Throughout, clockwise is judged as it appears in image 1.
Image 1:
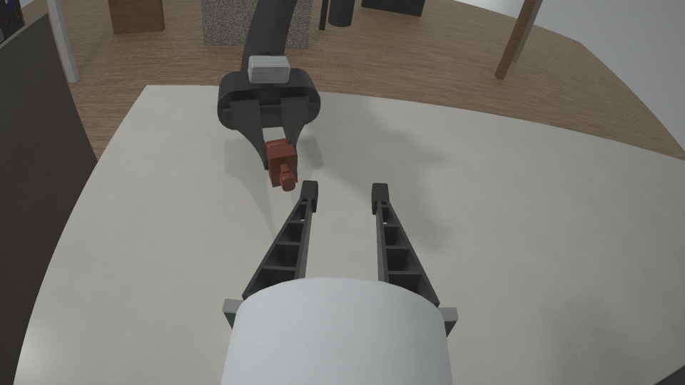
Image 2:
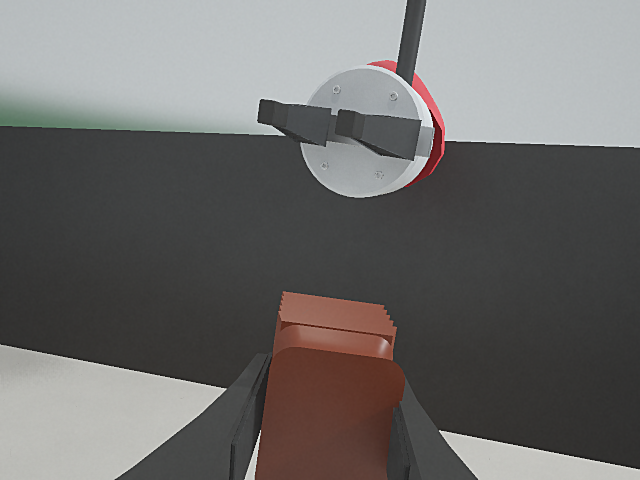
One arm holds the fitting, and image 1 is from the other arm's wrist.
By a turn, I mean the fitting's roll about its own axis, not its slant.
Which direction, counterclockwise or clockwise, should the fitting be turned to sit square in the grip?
Clockwise

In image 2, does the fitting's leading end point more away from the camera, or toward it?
Away

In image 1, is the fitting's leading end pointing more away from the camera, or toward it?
Toward

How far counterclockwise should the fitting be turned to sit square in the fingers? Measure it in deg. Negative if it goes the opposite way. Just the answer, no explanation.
-3
